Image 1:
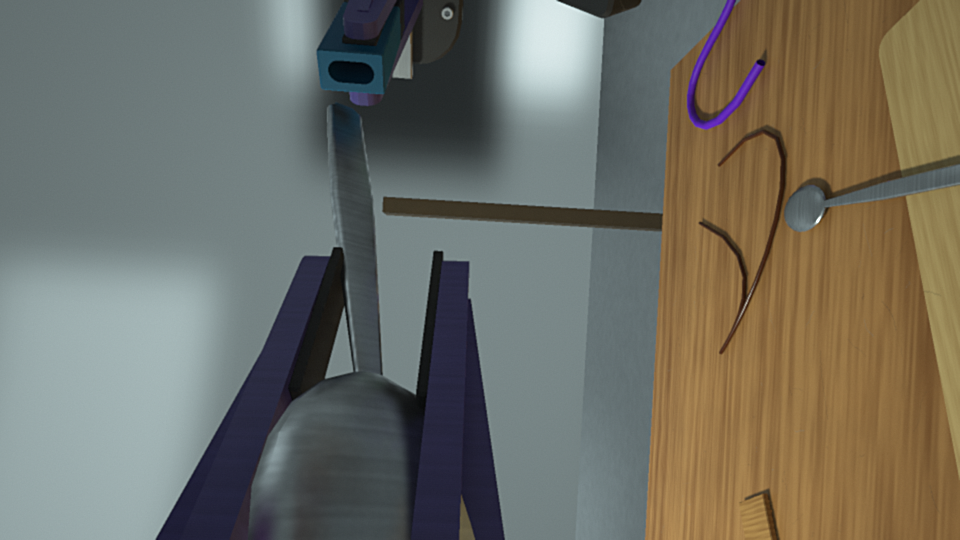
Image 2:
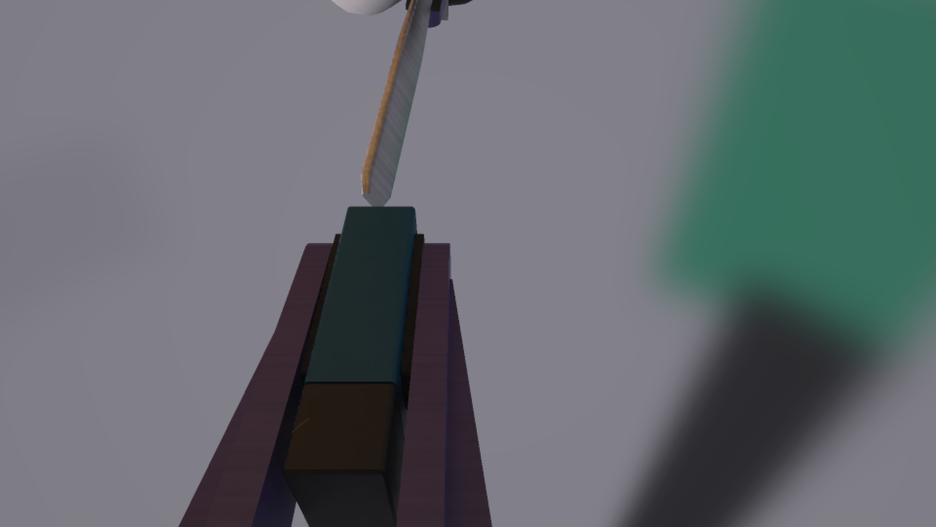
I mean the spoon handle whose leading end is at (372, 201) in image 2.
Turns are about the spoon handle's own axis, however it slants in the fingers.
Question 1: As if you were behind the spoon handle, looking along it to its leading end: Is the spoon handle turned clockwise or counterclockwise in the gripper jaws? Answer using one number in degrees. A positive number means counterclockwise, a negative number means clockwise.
-26
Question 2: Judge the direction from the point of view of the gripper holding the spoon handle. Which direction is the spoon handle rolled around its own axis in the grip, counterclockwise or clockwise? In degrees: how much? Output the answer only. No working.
26° clockwise
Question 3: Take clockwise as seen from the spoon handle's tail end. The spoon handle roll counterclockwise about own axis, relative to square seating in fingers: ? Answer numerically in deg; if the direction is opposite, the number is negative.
-26
